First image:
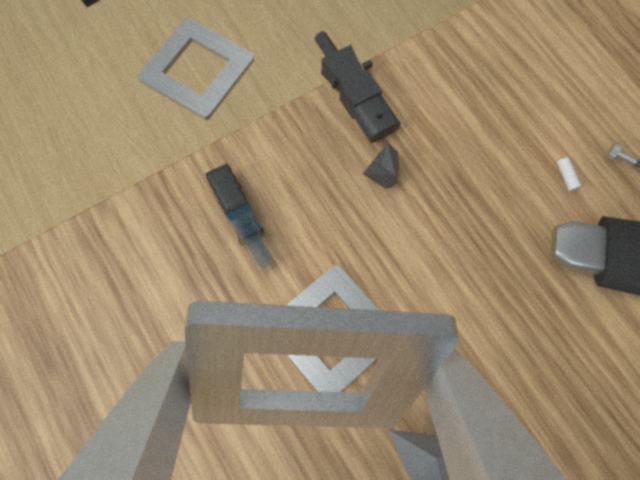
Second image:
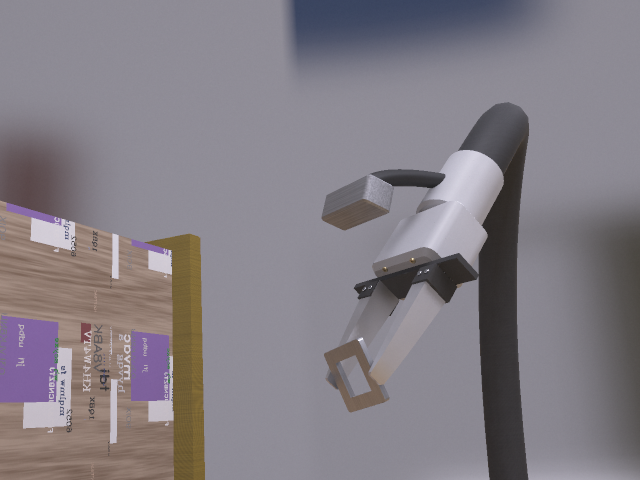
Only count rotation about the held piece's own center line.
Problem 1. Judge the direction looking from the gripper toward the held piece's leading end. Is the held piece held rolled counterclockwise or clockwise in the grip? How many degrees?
7.8° clockwise
